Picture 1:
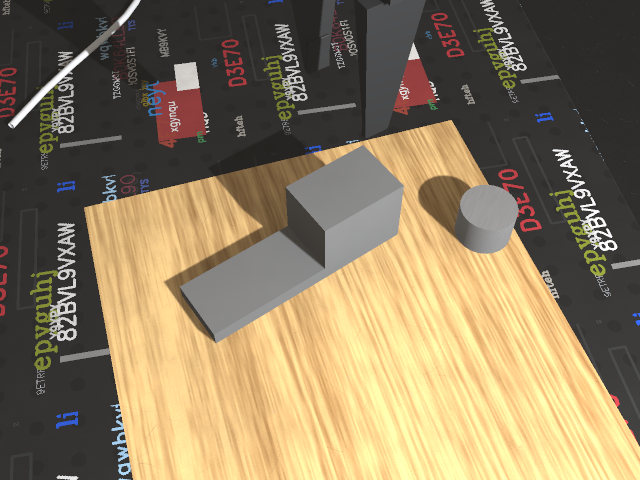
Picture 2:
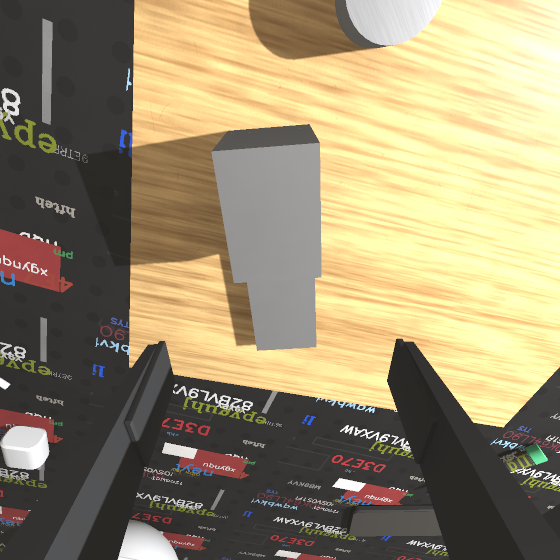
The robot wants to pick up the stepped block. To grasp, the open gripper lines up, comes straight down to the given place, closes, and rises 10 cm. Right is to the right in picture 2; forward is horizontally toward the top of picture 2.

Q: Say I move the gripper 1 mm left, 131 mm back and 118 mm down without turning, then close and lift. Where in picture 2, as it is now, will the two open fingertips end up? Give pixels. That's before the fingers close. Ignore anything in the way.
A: (238, 373) and (318, 372)

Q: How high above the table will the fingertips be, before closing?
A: 34 mm

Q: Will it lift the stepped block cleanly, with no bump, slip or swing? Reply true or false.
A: false

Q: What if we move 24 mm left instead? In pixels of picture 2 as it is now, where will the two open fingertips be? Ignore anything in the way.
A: (84, 362) and (304, 360)

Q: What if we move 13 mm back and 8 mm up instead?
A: (171, 415) and (390, 413)
